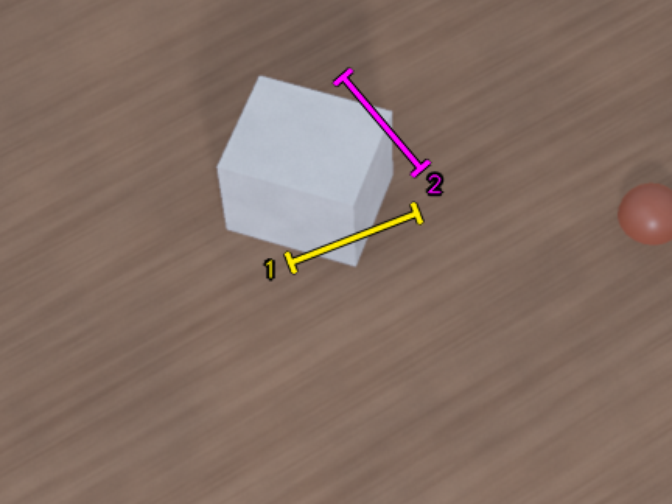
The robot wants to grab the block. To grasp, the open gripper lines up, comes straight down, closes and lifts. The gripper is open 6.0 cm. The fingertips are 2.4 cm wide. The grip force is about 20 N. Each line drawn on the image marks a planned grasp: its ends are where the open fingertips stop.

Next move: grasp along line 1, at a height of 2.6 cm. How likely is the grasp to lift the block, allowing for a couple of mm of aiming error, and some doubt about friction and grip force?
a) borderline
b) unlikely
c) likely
b
